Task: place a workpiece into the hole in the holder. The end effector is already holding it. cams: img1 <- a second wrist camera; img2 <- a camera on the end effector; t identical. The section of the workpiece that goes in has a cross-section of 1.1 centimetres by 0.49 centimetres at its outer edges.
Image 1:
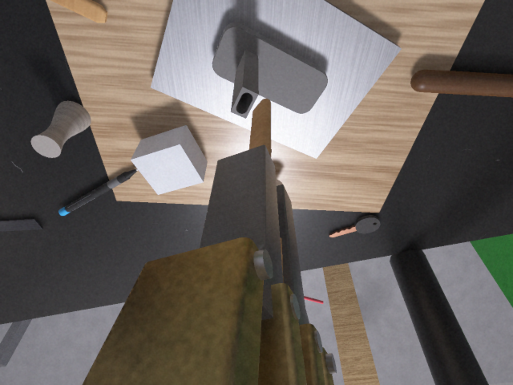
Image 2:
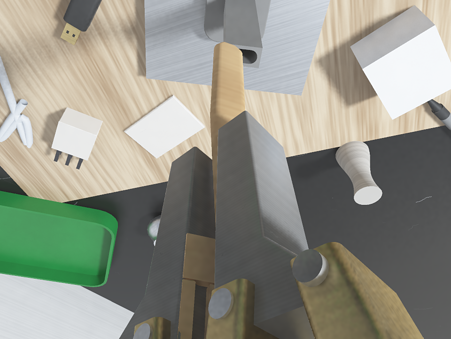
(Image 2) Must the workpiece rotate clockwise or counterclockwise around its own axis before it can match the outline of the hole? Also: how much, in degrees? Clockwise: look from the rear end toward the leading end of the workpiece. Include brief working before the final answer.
Across its leading end, its midline runs from (220, 44) to (236, 49)
Matched to the hole, that would run from (219, 46) to (236, 48)
So it's rolled about 13° clockwise
So: counterclockwise, 13°

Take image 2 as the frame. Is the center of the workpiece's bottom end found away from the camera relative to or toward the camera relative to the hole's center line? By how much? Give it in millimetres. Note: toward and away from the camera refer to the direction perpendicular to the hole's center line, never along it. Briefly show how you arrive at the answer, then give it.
Image 2: leading end at (228, 47), hole at (242, 56)
Image 1: leading end at (261, 104), hole at (244, 103)
Let g be the gap along the axis, d the offset away from image 2's camera, and s the offset to the right in image 2
s ≈ -5.5 mm
In image 2 it looks -3.7 mm out along the axis: 0.44 g + 0.9 d + 0.03 s = -3.7
In image 1 it looks -0.3 mm out along the axis: 0.45 g - 0.17 d + 0.88 s = -0.3
Solving: g = 7.3 mm, d = -7.5 mm
So: toward, 7.5 mm

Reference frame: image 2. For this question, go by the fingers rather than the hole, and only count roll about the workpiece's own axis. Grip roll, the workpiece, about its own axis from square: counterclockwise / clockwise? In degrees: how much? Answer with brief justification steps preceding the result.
Across its leading end, its midline runs from (220, 44) to (236, 49)
Square in the fingers, that would run from (222, 40) to (233, 53)
So it's rolled about 28° counterclockwise
So: counterclockwise, 28°

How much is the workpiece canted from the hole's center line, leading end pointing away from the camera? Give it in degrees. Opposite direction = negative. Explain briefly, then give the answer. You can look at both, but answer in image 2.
Leading end at (228, 47)
30 mm back along its center line: (228, 91)
If it were straight, that would be at (228, 88)
The difference has a component of 3.0 px away from the camera
At about 2.72 px/mm, that's 3.0 / 2.72 = 1.1 mm
Its rear end leans asin(1.1 / 30) = 2° that way, so its leading end points toward the camera
So: -2
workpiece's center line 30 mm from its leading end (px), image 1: (260, 137)
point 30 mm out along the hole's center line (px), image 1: (242, 135)
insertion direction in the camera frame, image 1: [0.00, -0.68, 0.73]
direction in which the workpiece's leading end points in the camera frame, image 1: [0.03, -0.67, 0.74]
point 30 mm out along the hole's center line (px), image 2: (245, 95)
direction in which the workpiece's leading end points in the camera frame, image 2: [0.00, -0.71, 0.71]
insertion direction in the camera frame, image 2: [0.00, -0.68, 0.73]
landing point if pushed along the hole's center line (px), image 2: (228, 38)
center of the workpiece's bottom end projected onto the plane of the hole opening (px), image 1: (261, 97)
